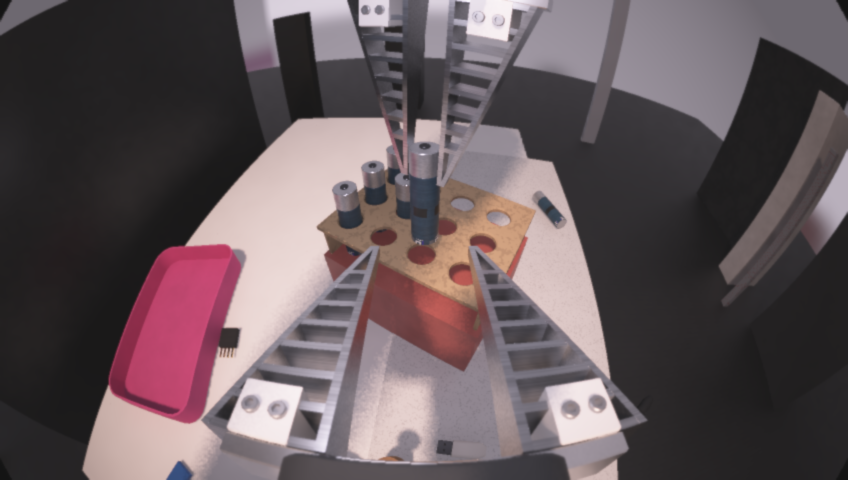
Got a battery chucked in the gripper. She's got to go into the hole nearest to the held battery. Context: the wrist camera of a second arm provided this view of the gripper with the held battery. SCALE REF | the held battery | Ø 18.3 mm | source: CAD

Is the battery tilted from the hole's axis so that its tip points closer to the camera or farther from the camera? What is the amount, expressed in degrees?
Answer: Closer, 5 deg
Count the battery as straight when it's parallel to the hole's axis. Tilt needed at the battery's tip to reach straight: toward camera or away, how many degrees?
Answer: Away, 5°
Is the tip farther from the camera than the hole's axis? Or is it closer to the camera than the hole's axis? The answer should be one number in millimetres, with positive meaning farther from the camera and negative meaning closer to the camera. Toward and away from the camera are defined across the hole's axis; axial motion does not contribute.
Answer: 4.7
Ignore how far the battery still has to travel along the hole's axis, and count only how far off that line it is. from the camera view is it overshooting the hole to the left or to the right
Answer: to the right
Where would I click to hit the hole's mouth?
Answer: [421, 252]
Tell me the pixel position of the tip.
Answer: [424, 236]
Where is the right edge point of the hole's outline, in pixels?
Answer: [435, 252]
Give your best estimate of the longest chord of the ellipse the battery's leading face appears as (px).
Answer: 27 px
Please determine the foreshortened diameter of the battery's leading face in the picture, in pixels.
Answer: 18 px
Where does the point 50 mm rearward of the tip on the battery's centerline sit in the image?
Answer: [424, 170]
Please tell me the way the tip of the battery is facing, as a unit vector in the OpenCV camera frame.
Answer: [0.00, 0.75, 0.67]
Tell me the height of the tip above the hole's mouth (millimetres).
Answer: 11.4 mm
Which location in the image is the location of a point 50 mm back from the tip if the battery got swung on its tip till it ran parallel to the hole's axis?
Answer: [425, 174]
